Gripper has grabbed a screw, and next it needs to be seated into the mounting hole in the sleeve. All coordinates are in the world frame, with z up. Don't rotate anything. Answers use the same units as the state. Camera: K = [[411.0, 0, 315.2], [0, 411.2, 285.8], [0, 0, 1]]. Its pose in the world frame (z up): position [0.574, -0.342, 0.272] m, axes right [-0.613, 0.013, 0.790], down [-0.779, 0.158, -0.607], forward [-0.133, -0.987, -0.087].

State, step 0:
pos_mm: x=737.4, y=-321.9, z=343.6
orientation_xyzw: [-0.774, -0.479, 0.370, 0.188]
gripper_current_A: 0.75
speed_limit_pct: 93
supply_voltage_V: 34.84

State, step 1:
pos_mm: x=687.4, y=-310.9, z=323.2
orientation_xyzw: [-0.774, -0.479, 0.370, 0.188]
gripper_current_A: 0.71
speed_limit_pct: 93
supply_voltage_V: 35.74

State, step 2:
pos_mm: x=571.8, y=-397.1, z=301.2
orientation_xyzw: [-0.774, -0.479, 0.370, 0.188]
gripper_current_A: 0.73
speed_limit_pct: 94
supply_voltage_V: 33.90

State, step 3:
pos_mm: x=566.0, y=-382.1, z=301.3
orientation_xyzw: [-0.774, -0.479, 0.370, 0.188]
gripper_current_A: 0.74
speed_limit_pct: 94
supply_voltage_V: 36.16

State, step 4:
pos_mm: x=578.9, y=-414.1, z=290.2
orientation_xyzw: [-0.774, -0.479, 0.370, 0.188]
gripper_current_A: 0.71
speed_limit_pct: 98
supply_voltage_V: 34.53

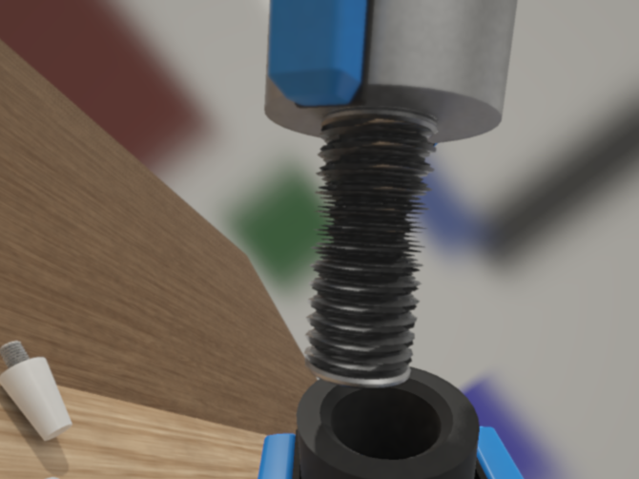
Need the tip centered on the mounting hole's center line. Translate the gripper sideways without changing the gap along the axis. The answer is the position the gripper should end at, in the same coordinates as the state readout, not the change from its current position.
x=575.9, y=-414.5, z=294.7

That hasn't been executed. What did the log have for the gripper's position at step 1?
x=687.4, y=-310.9, z=323.2

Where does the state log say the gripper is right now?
x=578.9, y=-414.1, z=290.2

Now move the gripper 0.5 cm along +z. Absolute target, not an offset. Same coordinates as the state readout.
x=578.9, y=-414.1, z=295.2
